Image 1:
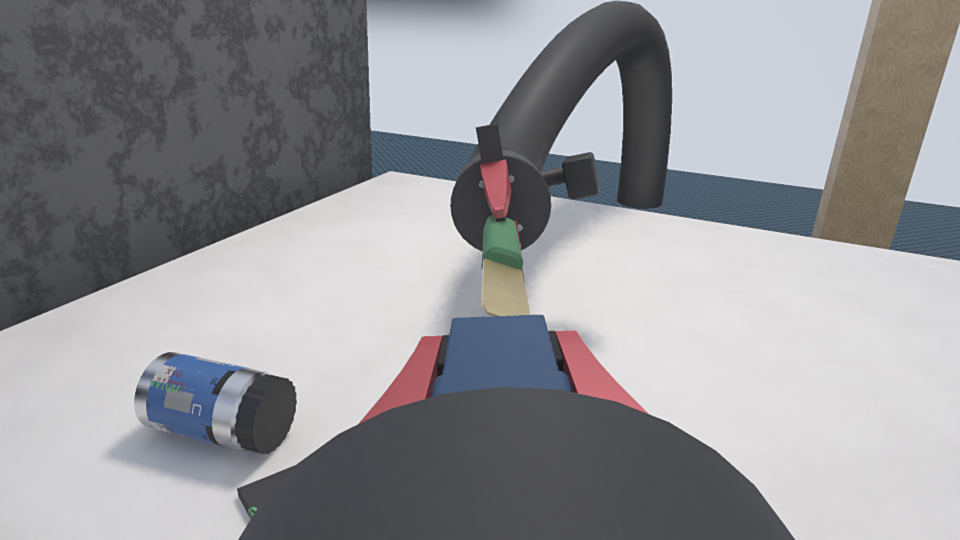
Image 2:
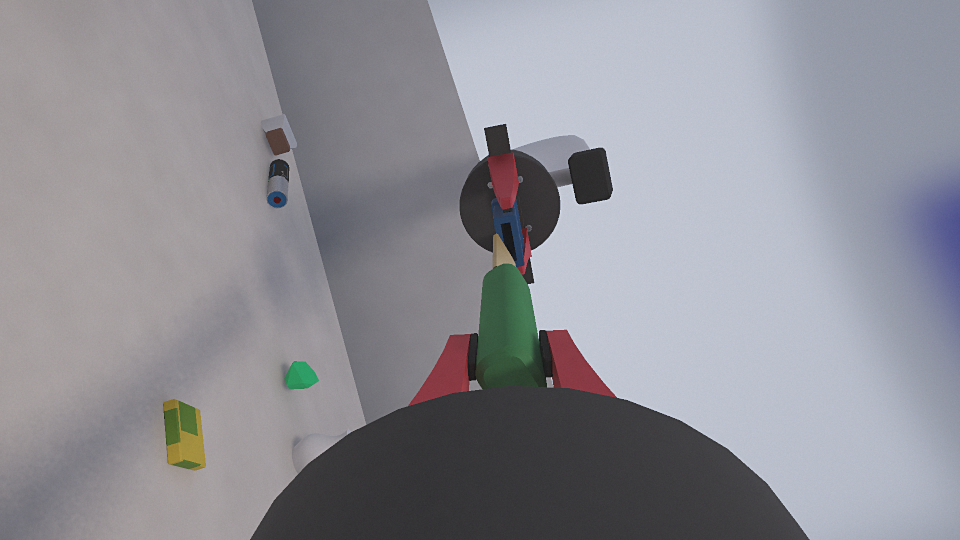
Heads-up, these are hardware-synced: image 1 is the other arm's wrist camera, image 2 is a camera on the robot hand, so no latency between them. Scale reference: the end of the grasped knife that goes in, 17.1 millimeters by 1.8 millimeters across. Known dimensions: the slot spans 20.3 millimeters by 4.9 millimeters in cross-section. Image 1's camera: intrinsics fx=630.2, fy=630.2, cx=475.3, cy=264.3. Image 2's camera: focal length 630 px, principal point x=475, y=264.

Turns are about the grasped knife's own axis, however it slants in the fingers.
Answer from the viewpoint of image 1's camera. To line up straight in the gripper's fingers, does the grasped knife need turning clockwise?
No

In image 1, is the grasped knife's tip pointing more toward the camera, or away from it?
Toward

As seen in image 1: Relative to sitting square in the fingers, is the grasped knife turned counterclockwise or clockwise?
Clockwise
